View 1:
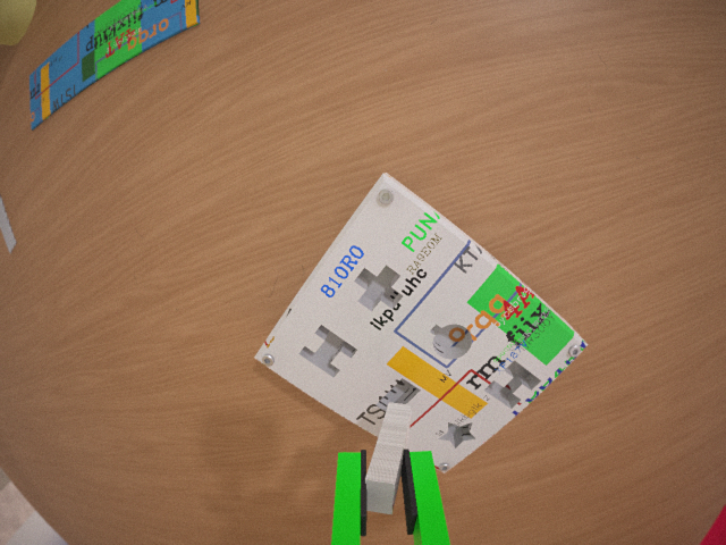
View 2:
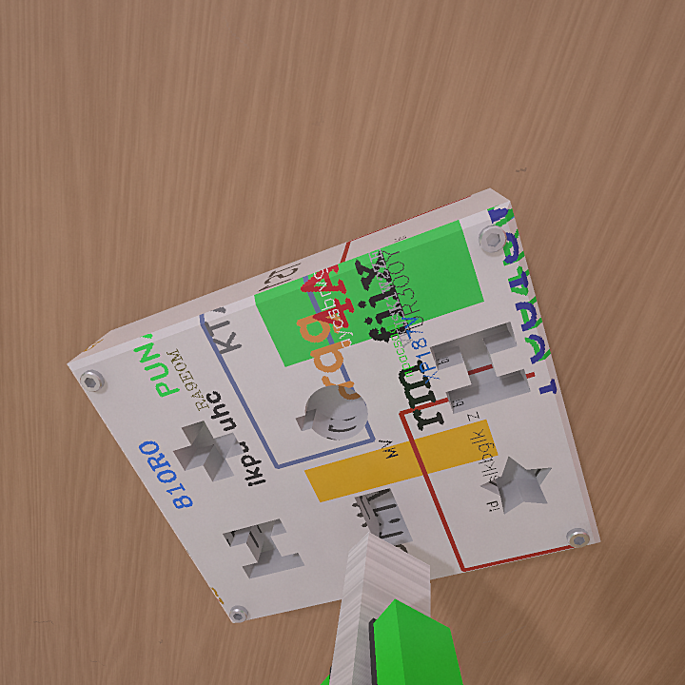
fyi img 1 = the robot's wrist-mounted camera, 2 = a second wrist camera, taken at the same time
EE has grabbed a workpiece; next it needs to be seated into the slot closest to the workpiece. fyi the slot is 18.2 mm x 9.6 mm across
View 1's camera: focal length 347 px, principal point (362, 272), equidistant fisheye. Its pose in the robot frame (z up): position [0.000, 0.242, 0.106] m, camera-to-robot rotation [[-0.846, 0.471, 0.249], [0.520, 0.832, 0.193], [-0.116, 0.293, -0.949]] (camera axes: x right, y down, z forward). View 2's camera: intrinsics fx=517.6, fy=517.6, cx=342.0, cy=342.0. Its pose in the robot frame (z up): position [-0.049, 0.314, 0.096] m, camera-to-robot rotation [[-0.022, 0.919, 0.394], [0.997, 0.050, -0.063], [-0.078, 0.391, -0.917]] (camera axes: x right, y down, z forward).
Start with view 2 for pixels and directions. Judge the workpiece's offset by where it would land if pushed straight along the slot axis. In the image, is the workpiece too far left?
No
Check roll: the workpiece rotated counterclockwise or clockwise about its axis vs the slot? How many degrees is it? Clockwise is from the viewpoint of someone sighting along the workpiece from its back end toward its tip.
36° counterclockwise
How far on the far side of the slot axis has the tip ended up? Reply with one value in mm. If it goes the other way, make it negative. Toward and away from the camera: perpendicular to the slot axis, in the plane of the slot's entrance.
-0.5
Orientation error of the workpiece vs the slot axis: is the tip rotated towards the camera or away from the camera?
towards
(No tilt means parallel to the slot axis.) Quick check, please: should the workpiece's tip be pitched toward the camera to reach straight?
No
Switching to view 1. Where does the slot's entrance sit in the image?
(397, 398)
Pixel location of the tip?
(399, 420)
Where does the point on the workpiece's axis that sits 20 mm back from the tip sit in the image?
(389, 457)
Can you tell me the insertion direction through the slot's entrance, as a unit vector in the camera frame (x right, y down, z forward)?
[0.12, -0.29, 0.95]
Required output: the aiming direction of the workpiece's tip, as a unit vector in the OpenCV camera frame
[0.24, -0.30, 0.93]
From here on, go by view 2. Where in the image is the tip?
(389, 558)
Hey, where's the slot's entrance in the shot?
(384, 519)
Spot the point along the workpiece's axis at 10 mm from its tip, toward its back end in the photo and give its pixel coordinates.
(386, 596)
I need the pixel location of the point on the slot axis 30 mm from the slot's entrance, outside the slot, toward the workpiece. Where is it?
(383, 622)
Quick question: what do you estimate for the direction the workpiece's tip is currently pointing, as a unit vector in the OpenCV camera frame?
[0.13, -0.49, 0.86]
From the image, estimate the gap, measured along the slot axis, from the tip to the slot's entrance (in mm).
13.4
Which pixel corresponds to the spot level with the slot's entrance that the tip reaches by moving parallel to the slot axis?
(388, 518)
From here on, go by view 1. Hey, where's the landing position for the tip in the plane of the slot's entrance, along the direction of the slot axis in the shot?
(400, 399)
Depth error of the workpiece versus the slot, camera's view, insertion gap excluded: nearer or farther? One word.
farther
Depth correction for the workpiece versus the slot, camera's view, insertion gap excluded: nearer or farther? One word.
nearer
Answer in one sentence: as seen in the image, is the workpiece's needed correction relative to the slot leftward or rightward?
Its needed correction is leftward.
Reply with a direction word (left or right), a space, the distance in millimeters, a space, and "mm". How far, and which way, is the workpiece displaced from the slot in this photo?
right 1.1 mm
